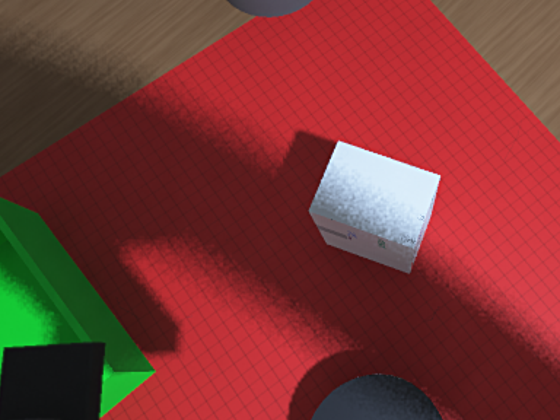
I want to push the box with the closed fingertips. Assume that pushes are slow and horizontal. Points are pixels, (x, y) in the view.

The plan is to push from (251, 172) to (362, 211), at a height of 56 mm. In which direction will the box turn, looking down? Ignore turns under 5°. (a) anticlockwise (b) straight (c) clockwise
a
